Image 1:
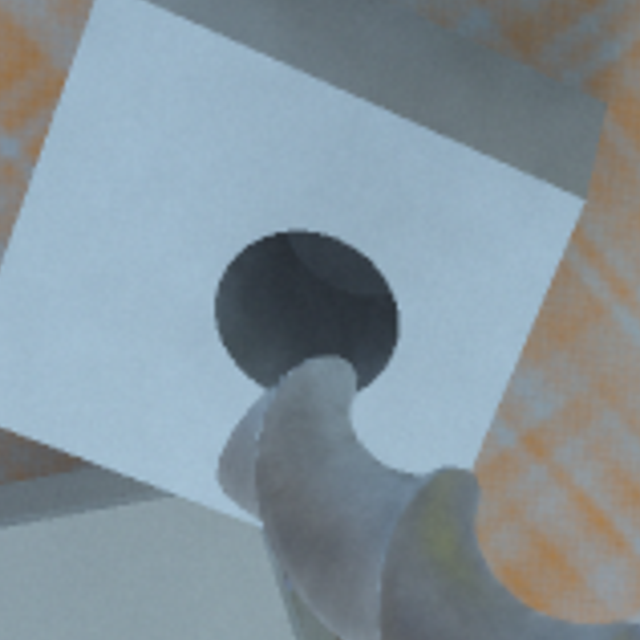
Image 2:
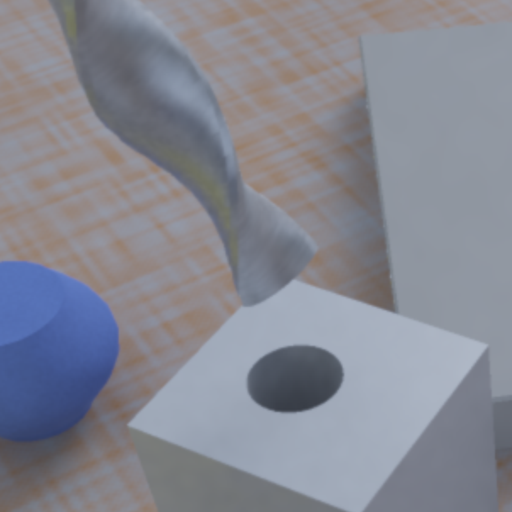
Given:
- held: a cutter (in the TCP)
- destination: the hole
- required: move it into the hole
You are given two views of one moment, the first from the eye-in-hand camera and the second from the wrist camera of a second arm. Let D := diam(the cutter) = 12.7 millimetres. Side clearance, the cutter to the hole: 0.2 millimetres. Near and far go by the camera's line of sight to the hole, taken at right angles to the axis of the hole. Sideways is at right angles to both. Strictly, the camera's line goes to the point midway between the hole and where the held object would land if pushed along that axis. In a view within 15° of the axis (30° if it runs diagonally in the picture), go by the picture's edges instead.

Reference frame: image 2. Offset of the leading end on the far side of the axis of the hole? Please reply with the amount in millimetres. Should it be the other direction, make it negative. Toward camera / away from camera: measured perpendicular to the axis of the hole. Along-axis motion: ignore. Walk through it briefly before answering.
Image 2: leading end at [280, 274], hole at [295, 378]
Image 1: leading end at [287, 428], hole at [307, 317]
Let g be the gap along the axis, d the offset away from image 2's camera, and s the offset to the right in image 2
s ≈ 0.9 mm
In image 2 it looks 13.4 mm out along the axis: 0.73 g + 0.69 d = 13.4
In image 1 it looks 2.5 mm across the axis (right is positive): 0.75 d - 0.66 s = 2.5
Solving: g = 14.5 mm, d = 4.1 mm
Answer: +4.1
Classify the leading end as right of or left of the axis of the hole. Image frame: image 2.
right
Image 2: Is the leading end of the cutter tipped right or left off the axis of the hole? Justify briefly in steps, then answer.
Leading end at [280, 274]
30 mm back along its center line: [146, 88]
If it were straight, that would be at [236, 67]
The difference has a component of 93.8 px left
At about 9.08 px/mm, that's 93.8 / 9.08 = 10.3 mm
Its rear end leans asin(10.3 / 30) = 20° that way, so its leading end points right
Answer: right
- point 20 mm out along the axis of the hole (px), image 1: [264, 393]
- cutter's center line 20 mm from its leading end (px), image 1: [354, 499]
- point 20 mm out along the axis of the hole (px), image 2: [270, 262]
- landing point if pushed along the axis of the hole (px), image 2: [297, 357]
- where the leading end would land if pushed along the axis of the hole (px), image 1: [317, 370]
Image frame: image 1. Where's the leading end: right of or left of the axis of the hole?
right
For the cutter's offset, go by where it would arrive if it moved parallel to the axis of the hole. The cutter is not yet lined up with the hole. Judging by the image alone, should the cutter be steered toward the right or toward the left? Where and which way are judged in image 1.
Toward the left
